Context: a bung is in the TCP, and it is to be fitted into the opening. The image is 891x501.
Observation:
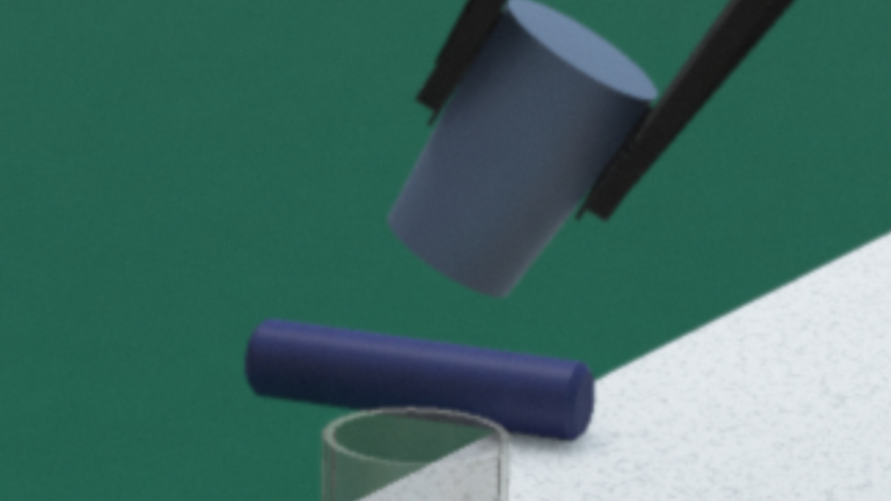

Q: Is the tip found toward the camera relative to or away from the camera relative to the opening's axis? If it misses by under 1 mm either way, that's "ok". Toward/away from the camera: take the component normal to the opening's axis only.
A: away
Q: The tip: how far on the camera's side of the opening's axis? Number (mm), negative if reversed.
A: -23.2
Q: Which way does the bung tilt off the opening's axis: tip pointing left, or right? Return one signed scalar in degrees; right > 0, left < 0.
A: -30
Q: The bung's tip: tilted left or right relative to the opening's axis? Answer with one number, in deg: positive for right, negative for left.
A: -30
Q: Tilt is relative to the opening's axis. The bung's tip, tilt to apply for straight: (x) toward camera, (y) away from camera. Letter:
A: x
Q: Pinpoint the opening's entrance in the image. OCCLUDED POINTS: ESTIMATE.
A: [417, 436]
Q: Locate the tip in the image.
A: [448, 254]
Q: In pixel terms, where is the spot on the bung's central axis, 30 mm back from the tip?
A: [550, 98]
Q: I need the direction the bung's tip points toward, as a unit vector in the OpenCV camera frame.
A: [-0.53, 0.80, 0.28]
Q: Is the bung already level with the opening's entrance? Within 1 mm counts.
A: no
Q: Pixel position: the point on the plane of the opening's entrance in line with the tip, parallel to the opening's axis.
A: [444, 392]
